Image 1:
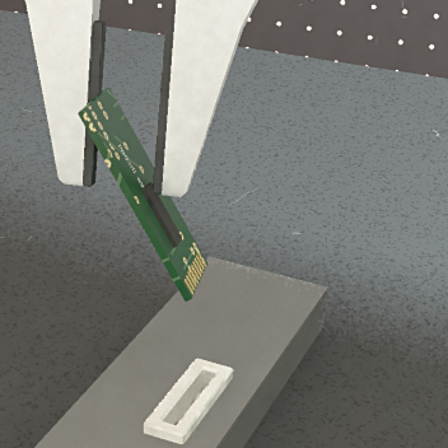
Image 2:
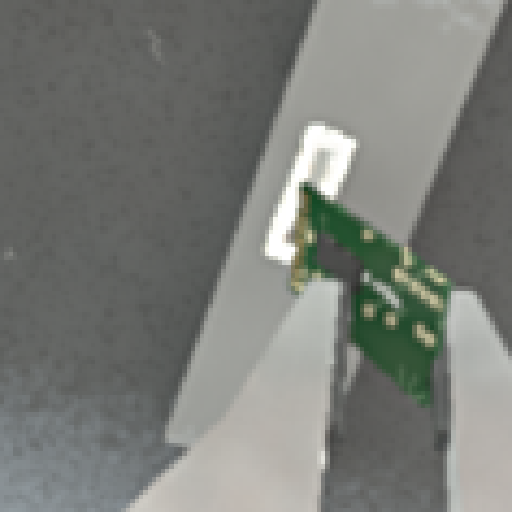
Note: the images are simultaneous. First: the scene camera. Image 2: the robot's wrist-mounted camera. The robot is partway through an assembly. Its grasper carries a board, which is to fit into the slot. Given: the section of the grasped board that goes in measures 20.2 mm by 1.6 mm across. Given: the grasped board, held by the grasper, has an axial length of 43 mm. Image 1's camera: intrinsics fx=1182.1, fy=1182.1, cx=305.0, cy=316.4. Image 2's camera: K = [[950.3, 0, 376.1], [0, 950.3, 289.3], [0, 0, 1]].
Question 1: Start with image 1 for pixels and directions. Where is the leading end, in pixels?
(197, 282)

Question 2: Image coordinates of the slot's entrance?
(190, 394)

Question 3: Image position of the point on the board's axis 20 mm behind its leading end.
(150, 200)

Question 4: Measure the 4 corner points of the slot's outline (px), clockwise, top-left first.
(203, 367), (216, 371), (176, 423), (161, 419)

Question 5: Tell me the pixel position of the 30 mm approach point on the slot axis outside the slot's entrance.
(195, 278)

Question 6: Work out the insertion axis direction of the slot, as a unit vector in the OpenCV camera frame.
[-0.09, 0.84, 0.53]

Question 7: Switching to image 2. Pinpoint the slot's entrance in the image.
(308, 198)

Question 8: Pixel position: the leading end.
(296, 235)

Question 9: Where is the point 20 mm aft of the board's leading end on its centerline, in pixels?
(355, 281)

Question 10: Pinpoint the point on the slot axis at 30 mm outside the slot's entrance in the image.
(298, 231)

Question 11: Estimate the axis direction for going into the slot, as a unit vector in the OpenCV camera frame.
[-0.01, -0.28, 0.96]

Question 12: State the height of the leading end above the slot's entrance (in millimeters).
28.6

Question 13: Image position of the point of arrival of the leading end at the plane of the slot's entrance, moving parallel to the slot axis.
(306, 203)

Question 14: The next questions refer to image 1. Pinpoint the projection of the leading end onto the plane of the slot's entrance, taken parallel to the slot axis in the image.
(192, 391)

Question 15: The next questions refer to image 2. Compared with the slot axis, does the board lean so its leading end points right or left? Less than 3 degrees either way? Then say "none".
Left

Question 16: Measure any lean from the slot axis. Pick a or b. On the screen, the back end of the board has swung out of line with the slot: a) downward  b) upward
a

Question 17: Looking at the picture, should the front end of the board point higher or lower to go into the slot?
lower

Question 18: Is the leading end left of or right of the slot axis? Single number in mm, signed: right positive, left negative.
-0.4

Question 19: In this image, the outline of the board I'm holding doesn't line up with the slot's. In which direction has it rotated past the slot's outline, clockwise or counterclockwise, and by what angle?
Counterclockwise, 16°.

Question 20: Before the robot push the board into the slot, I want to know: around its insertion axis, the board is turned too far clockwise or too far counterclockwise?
Too far counterclockwise

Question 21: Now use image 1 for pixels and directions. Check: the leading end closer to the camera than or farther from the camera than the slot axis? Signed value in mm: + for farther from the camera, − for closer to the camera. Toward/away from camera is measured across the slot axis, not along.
1.0

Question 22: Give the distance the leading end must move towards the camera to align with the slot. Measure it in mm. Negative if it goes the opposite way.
1.0
